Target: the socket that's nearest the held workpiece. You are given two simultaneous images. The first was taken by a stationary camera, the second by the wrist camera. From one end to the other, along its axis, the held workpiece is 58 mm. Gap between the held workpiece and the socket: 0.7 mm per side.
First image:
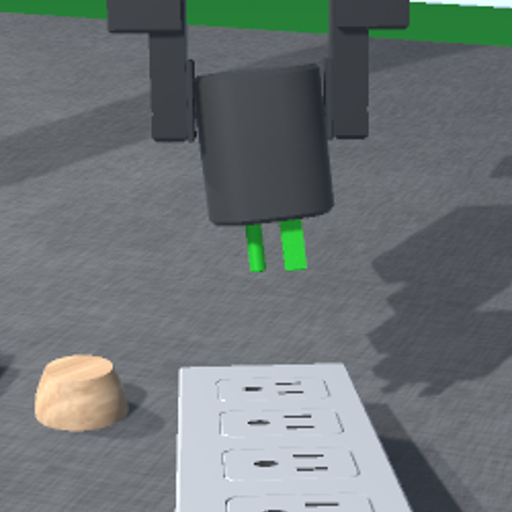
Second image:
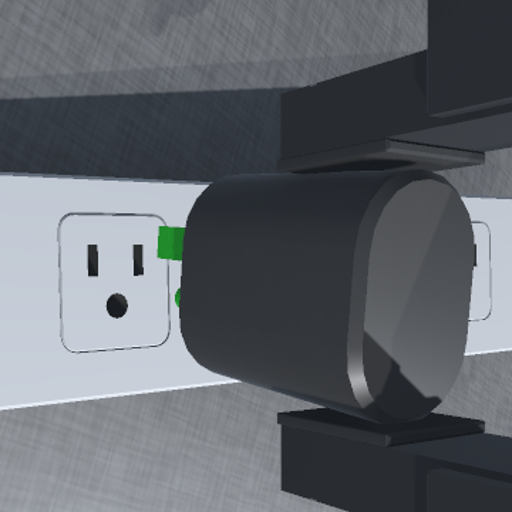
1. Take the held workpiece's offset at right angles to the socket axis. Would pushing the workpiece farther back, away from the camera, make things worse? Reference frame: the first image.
Yes
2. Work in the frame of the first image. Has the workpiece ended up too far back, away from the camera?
Yes
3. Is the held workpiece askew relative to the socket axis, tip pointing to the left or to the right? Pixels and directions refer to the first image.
Right
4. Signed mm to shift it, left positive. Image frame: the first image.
2 mm
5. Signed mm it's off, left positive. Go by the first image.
-2 mm
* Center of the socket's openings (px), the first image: (272, 388)
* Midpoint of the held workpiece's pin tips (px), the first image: (278, 269)
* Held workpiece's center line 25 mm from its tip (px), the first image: (268, 184)
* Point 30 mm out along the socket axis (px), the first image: (270, 288)
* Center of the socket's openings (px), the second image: (116, 281)
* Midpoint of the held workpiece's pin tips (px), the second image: (184, 268)
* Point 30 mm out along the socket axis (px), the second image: (188, 280)
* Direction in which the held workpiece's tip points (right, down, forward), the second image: [-0.54, -0.10, 0.84]
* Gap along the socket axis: 35 mm
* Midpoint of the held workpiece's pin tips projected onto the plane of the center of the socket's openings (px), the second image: (100, 271)
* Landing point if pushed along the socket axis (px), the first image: (280, 385)
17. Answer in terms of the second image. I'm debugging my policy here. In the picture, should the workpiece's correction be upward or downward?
Downward
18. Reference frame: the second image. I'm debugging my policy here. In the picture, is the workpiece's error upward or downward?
Upward
